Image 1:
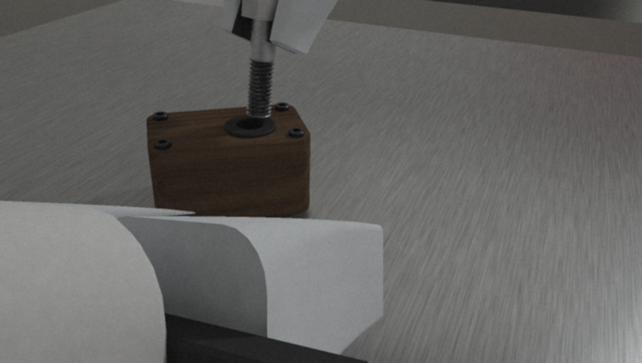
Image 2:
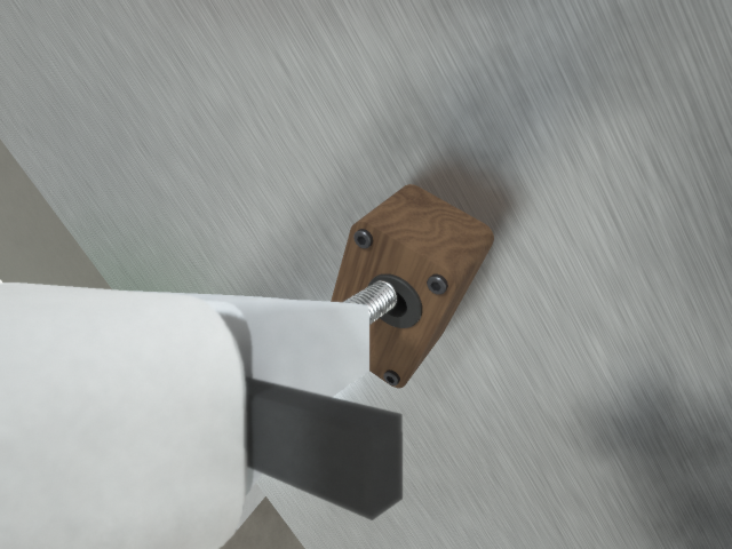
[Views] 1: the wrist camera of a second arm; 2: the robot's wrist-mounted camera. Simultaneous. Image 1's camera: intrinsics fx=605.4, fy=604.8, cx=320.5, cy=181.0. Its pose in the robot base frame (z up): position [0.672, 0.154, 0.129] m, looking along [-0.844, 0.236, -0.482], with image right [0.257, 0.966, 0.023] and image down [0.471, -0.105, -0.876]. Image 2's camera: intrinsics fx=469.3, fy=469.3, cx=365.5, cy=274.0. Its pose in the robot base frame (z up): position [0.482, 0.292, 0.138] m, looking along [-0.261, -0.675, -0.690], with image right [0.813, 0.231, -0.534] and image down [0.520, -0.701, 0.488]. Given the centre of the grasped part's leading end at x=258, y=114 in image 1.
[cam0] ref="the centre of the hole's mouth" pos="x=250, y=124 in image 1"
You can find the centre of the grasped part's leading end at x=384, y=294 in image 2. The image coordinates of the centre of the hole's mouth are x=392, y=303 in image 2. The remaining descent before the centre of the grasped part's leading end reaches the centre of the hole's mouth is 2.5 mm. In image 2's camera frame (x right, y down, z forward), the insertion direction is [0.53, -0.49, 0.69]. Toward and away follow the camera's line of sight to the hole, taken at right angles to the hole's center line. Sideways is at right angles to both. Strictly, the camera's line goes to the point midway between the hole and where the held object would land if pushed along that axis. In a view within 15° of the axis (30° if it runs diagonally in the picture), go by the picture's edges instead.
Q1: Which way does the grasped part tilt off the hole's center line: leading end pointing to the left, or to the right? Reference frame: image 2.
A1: right
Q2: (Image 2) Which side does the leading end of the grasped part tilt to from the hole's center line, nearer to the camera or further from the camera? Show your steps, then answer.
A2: If it were straight, the grasped part would be seen about 46° from end-on
It's seen about 42° from end-on
Its tail end leans 46 - 42 = 4° nearer to the camera, so its leading end points further from the camera
So: further
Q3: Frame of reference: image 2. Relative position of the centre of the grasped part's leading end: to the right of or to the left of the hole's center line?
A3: left
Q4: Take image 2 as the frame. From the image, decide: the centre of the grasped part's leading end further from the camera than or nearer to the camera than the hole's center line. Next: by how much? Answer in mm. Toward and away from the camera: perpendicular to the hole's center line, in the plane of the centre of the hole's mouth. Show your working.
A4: Image 2: leading end at x=384, y=294, hole at x=392, y=303
Image 1: leading end at x=258, y=114, hole at x=250, y=124
Let g be the gap along the axis, d the offset away from image 2's camera, and s the offset to the right in image 2
s ≈ -3.7 mm
In image 2 it looks -0.3 mm out along the axis: 0.73 g + 0.69 d + 0.01 s = -0.3
In image 1 it looks 3.4 mm across the axis (right is positive): -0.99 d - 0.13 s = 3.4
Solving: g = 2.4 mm, d = -2.9 mm
So: nearer, 2.9 mm
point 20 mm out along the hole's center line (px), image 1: x=248, y=75
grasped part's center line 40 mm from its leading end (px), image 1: x=266, y=10
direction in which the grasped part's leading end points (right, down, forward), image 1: [-0.11, 0.93, 0.36]
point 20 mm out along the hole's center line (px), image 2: x=358, y=339
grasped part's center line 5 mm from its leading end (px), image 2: x=375, y=300
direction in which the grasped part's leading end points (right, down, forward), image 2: [0.59, -0.34, 0.73]
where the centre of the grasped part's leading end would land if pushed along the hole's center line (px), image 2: x=388, y=290
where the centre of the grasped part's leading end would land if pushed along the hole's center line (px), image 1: x=258, y=120
